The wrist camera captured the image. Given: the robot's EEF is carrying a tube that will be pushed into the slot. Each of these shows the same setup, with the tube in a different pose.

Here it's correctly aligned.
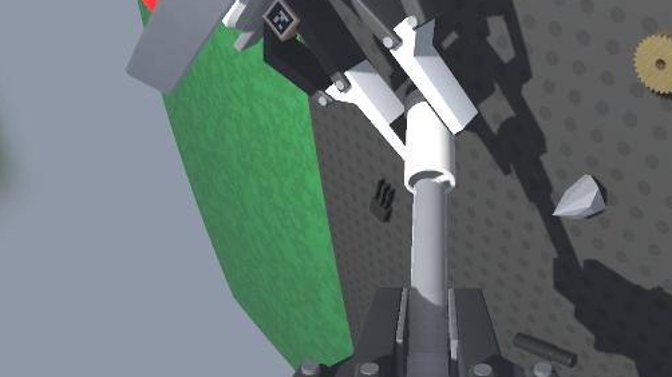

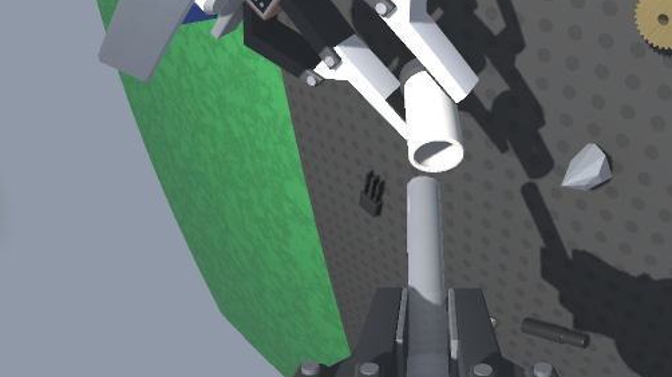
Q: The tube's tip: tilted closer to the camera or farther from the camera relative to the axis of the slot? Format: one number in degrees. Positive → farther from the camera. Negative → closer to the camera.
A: -2
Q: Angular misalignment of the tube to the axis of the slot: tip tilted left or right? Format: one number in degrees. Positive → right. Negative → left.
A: 3
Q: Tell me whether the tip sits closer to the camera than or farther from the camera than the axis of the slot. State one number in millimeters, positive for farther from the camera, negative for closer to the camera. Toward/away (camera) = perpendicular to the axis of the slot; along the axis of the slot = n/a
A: 16
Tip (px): [423, 183]
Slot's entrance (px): [436, 156]
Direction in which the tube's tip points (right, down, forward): [-0.02, -0.87, 0.49]
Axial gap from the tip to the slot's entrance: 1 mm

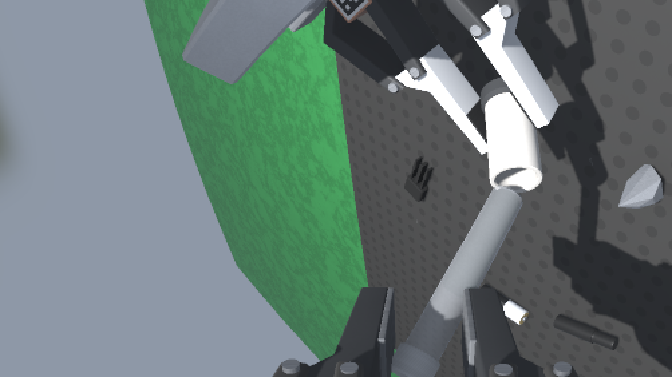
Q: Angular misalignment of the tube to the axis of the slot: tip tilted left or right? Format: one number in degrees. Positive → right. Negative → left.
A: 28
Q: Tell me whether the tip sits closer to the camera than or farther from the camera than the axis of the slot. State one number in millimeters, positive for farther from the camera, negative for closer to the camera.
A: 3
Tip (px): [508, 195]
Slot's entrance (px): [516, 180]
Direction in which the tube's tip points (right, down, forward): [0.49, -0.79, 0.38]
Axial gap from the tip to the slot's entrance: 5 mm

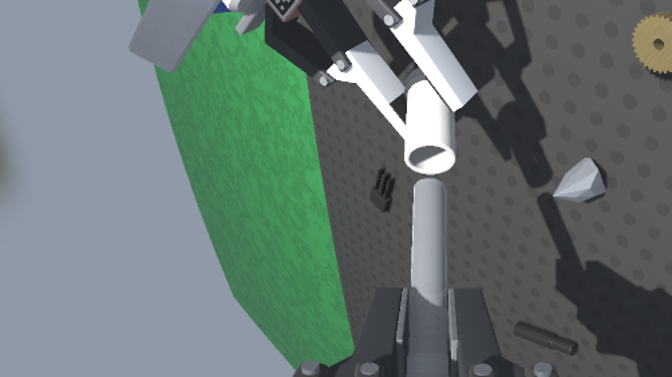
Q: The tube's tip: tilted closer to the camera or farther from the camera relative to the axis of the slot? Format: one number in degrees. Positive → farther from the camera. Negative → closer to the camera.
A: 0
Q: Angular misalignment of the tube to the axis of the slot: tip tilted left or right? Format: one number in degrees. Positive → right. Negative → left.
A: 0
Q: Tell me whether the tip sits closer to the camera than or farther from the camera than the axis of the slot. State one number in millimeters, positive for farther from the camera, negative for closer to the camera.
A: 5
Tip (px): [429, 186]
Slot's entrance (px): [430, 159]
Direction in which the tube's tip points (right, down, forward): [0.02, -0.86, 0.52]
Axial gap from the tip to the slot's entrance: 10 mm

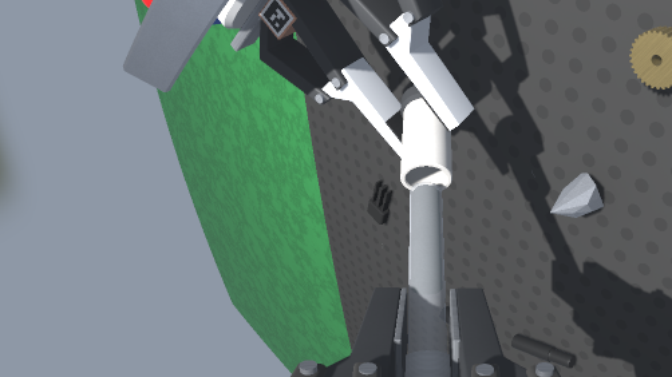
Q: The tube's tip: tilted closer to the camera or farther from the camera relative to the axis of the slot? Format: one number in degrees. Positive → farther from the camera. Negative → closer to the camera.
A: 2
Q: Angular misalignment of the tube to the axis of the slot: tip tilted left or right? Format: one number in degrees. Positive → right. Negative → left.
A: -1
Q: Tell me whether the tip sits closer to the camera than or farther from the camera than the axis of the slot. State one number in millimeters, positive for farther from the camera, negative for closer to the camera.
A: 4
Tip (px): [425, 190]
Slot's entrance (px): [426, 179]
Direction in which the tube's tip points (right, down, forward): [0.00, -0.83, 0.56]
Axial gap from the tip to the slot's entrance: 2 mm

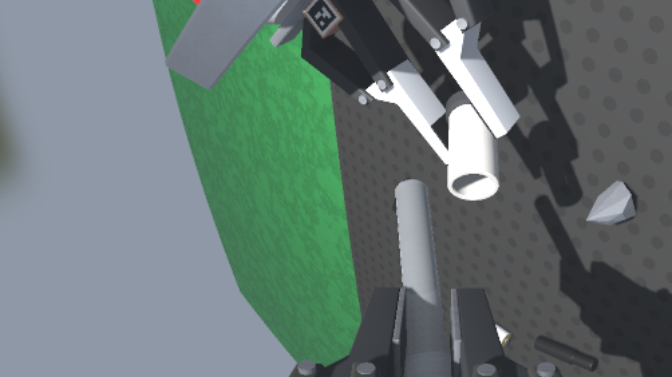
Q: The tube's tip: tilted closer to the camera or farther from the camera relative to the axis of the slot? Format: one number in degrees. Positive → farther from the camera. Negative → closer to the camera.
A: 1
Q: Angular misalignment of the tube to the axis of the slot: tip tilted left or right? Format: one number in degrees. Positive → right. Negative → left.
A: -8
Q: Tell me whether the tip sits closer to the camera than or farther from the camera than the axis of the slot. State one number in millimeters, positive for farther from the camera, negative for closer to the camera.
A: 0
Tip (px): [411, 187]
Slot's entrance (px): [473, 186]
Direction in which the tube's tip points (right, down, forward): [-0.09, -0.84, 0.53]
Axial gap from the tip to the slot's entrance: 1 mm

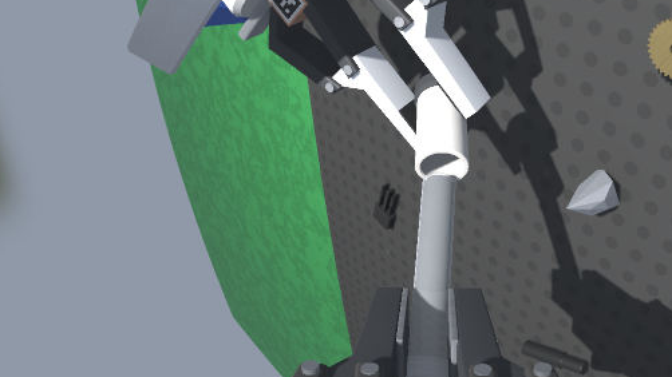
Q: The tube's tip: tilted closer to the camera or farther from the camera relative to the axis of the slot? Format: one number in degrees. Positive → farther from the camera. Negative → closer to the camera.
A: -8
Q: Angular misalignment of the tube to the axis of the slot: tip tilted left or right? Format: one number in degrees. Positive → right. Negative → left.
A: 4
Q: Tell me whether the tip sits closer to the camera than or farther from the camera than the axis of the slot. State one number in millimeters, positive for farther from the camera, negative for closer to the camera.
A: 6
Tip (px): [439, 179]
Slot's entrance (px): [442, 167]
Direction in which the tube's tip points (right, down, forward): [0.07, -0.90, 0.43]
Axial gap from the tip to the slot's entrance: 1 mm

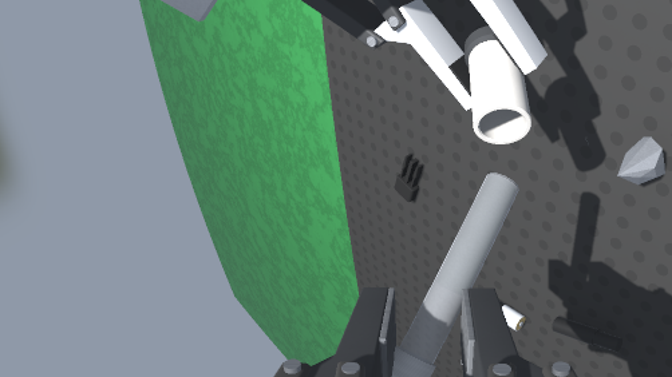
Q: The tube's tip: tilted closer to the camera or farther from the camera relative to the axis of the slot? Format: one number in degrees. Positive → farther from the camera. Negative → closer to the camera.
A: -14
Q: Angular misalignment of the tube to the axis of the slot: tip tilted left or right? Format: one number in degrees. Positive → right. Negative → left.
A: 29
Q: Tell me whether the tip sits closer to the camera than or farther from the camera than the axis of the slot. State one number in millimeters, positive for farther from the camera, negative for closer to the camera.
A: 17
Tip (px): [503, 180]
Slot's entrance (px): [502, 126]
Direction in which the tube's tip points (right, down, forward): [0.45, -0.87, 0.18]
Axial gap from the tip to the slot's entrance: 12 mm
